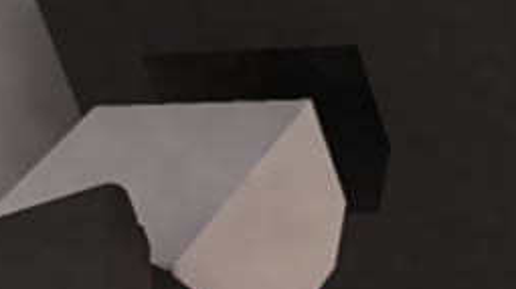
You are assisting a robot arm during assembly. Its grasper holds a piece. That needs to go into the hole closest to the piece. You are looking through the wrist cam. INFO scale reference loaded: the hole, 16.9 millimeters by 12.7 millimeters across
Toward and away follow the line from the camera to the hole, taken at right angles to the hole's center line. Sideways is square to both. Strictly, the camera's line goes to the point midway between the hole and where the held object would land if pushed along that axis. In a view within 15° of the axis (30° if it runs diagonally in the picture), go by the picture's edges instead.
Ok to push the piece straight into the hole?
Yes. It's lined up and straight, so slide it straight in.
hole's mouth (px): [273, 132]
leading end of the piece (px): [230, 183]
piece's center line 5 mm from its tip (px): [192, 229]
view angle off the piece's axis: 46.6°
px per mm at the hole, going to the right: 15.2
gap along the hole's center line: 6.0 mm
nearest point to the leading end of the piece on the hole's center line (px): [230, 184]
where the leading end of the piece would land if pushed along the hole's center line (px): [273, 132]
